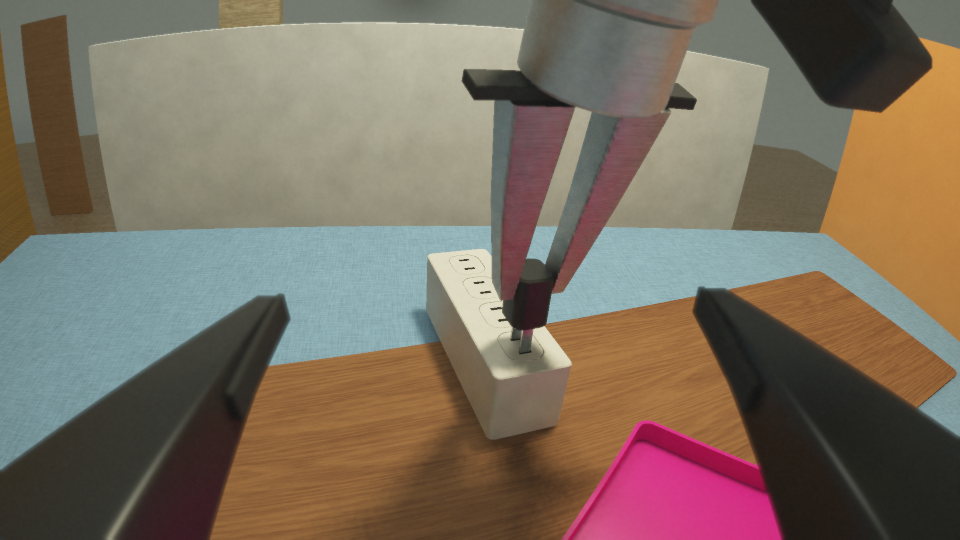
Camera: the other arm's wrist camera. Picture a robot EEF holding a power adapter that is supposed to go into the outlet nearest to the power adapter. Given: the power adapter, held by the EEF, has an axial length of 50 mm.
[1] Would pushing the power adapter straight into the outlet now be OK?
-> Yes. It's lined up and straight, so slide it straight in.
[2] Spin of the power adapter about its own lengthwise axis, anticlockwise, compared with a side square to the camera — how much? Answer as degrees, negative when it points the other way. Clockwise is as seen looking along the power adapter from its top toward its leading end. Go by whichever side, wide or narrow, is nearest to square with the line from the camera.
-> +28
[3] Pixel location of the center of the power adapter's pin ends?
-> (519, 345)
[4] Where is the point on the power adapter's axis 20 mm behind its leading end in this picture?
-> (524, 316)
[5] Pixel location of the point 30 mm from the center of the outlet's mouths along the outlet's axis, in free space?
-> (527, 300)
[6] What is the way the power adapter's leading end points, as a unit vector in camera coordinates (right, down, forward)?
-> [-0.07, 0.87, 0.49]
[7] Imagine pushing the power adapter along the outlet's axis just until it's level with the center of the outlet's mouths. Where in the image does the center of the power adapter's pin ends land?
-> (519, 345)
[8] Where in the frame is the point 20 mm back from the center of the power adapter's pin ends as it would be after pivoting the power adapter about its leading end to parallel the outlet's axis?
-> (524, 315)
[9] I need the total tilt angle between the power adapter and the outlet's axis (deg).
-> 0
